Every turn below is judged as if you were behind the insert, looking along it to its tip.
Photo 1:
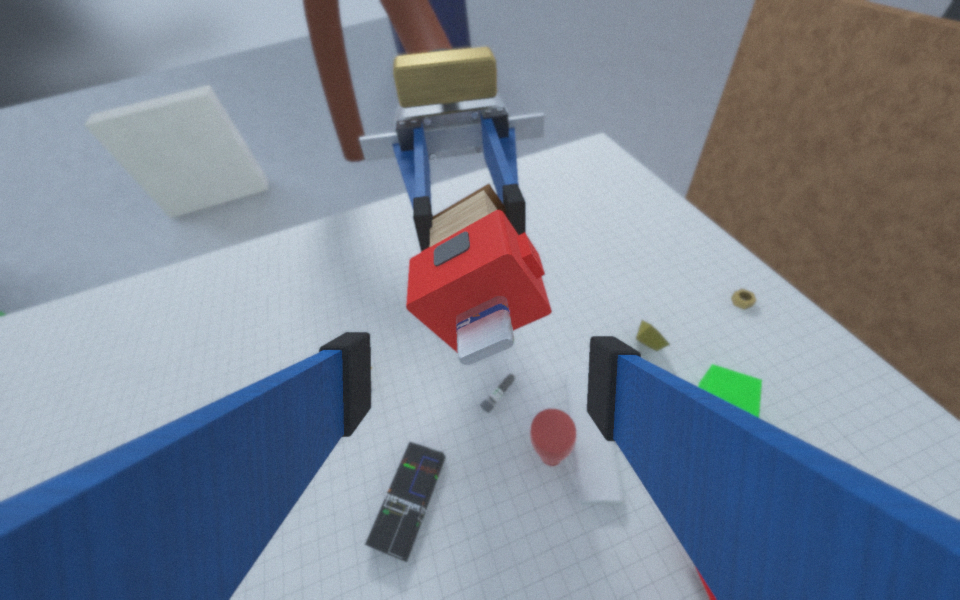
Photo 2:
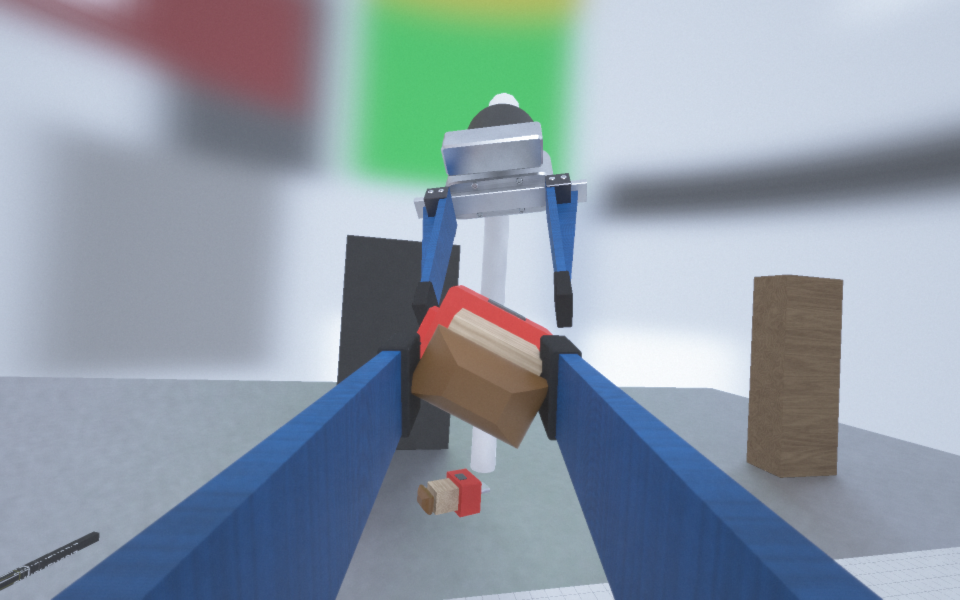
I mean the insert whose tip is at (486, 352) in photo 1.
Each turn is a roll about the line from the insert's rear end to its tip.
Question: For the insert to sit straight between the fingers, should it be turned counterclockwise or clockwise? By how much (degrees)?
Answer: counterclockwise, 26°

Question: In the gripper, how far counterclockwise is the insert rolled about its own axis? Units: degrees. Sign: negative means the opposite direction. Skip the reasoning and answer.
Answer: -26
